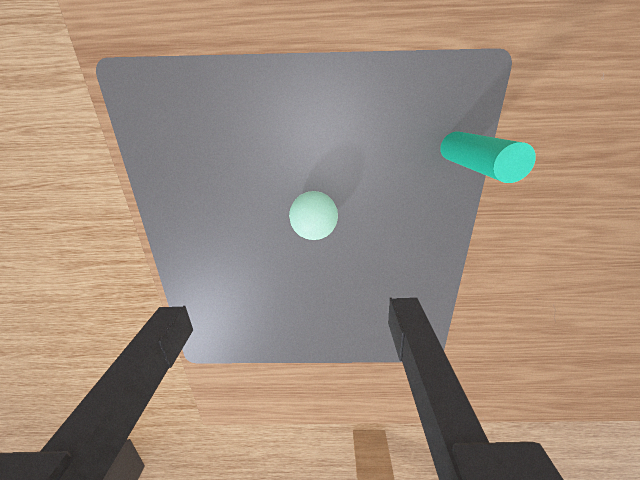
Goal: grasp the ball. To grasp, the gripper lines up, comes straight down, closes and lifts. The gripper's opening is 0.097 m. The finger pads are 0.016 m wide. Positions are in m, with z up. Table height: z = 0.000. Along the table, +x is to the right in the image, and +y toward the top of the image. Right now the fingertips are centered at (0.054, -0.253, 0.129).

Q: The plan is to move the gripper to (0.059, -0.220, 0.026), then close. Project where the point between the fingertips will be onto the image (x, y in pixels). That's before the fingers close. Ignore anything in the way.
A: (307, 191)

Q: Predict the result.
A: A finger catches its edge, and pushes it aside.

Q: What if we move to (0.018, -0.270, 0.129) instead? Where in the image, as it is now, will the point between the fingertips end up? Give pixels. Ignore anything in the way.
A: (218, 340)

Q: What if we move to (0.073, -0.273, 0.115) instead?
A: (326, 326)

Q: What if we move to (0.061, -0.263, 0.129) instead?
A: (302, 331)

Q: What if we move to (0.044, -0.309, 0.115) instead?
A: (278, 371)
